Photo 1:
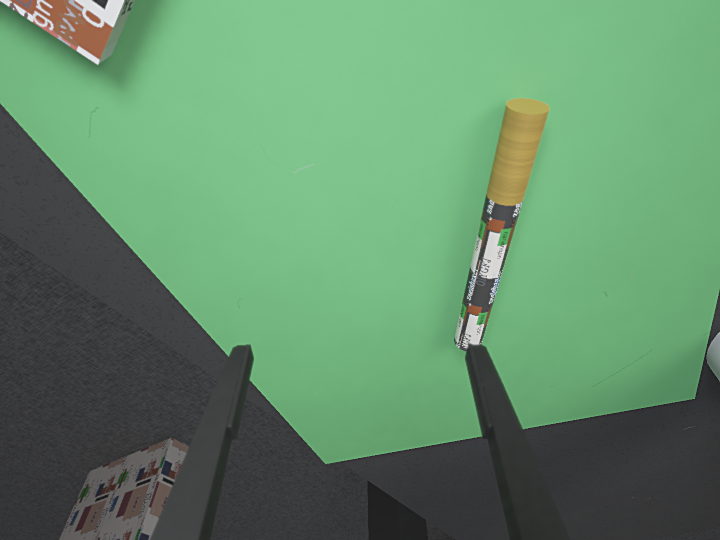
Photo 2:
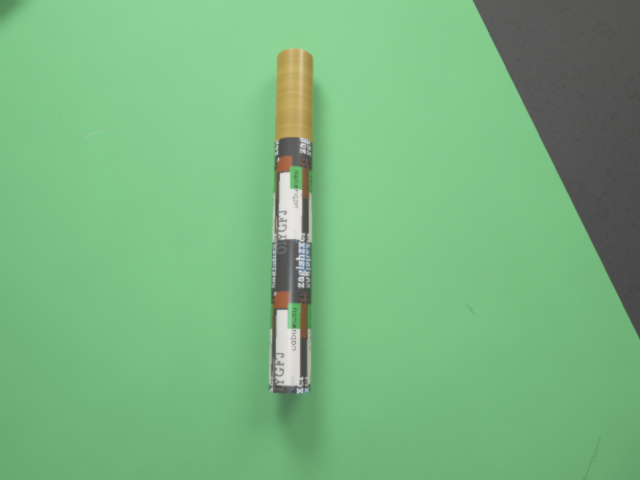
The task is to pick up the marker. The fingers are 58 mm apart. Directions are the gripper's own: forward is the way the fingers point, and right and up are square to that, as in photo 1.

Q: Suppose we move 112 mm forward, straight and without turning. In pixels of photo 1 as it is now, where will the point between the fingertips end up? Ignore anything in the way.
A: [359, 157]

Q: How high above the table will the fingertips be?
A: -10 mm

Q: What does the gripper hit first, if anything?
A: The table
